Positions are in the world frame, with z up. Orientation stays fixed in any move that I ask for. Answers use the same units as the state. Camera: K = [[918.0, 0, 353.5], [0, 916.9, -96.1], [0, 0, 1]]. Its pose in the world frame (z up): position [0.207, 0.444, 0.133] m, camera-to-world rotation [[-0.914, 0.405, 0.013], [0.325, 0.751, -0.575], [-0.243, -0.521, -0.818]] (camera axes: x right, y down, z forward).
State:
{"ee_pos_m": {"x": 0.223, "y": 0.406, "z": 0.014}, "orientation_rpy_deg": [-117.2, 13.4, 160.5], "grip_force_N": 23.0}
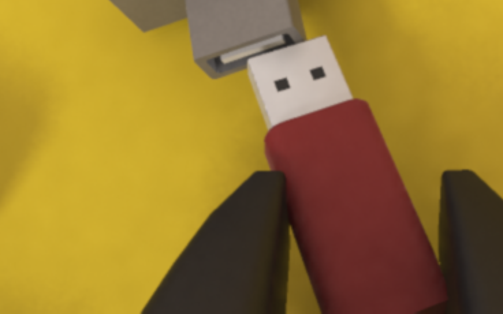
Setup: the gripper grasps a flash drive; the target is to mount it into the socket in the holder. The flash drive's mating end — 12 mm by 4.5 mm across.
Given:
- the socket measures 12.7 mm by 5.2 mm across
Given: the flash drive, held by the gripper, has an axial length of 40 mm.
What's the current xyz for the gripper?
{"x": 0.223, "y": 0.406, "z": 0.014}
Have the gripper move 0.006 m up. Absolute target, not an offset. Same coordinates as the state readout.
{"x": 0.223, "y": 0.406, "z": 0.020}
